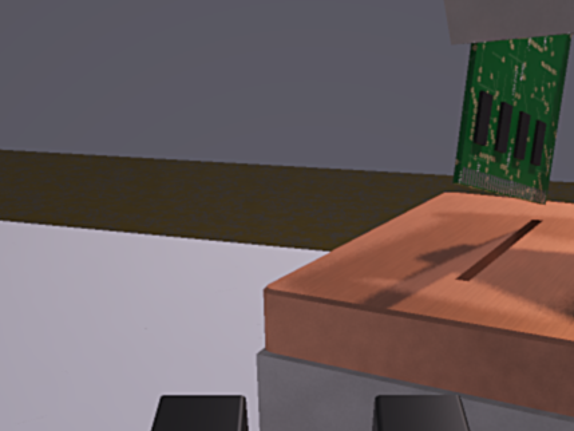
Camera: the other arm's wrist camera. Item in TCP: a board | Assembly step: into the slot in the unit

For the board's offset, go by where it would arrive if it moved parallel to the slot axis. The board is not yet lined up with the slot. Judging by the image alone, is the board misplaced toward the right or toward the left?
Toward the left
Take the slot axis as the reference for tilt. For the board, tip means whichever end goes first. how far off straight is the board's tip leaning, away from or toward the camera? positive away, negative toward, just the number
-15°
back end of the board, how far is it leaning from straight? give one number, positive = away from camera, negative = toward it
+15°
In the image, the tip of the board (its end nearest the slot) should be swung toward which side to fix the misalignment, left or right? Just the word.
right
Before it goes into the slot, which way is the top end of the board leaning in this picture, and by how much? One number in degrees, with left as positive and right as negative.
-3°
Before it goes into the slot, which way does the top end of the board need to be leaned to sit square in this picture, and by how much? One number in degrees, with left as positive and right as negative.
3°
